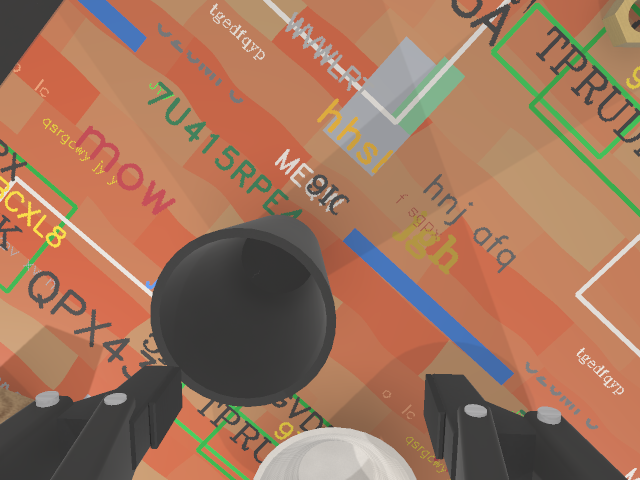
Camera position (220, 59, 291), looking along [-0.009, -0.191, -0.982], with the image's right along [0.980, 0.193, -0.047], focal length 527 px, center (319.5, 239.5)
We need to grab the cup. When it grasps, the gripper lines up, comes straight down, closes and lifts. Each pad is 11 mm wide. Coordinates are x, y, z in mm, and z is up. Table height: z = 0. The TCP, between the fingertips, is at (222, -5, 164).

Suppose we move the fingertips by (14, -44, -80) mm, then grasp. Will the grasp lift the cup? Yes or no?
No
